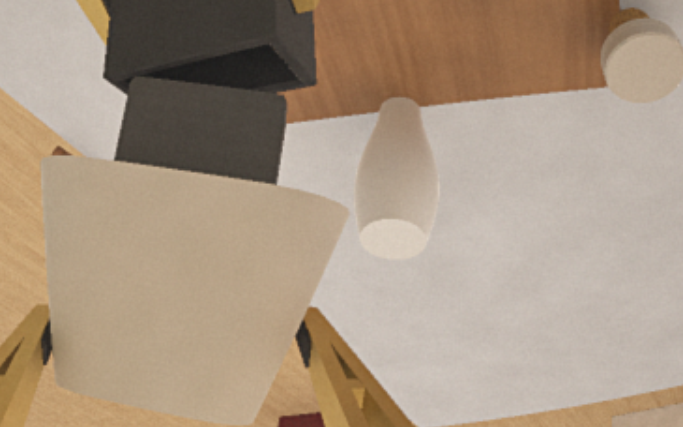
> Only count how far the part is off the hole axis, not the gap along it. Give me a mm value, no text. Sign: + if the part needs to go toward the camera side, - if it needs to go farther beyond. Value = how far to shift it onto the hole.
-2.7
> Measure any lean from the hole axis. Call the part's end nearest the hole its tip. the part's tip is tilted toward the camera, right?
yes
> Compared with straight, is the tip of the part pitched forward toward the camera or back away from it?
The tip is pitched forward toward the camera.
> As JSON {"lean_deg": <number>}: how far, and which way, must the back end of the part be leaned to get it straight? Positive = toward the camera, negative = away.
{"lean_deg": 8.2}
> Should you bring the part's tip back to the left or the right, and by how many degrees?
The left, 7.9°
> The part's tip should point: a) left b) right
a
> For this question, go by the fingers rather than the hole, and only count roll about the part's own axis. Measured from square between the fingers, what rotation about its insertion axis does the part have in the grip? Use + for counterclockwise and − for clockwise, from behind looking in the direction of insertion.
8.8°
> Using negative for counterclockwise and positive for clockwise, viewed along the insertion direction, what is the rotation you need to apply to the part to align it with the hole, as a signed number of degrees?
-23.1°
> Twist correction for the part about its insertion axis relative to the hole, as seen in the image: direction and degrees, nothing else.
counterclockwise 23.1°
